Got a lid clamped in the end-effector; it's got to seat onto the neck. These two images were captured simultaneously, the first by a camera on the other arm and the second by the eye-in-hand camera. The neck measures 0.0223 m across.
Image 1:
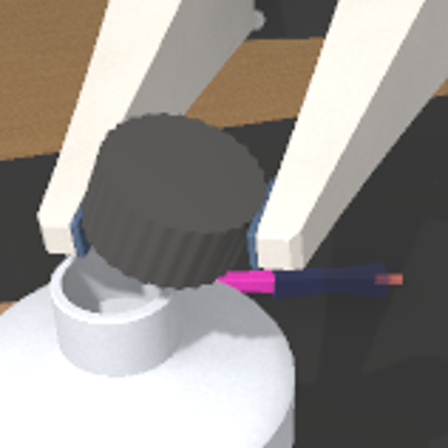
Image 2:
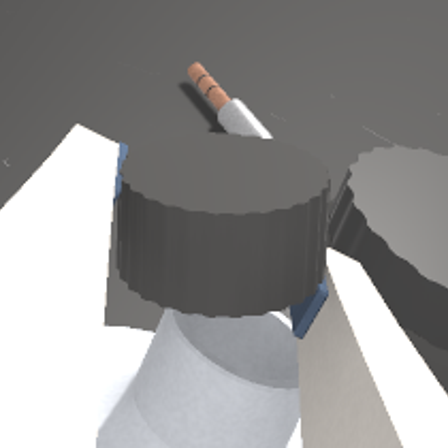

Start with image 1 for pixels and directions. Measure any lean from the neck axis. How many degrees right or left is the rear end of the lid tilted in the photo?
19° right.

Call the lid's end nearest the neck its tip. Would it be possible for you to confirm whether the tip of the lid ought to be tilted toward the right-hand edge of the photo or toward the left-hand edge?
It ought to be tilted toward the right-hand edge.

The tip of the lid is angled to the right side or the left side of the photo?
It is angled to the left side.

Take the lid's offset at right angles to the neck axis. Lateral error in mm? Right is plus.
8 mm

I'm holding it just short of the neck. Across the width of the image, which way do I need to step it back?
To the left.

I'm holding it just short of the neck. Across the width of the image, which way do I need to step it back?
To the left.

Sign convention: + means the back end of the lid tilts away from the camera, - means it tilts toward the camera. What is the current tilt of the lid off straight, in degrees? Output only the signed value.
-9

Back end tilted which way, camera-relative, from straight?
Toward the camera.

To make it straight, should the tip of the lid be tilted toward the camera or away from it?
The tip should be tilted 9° toward the camera.
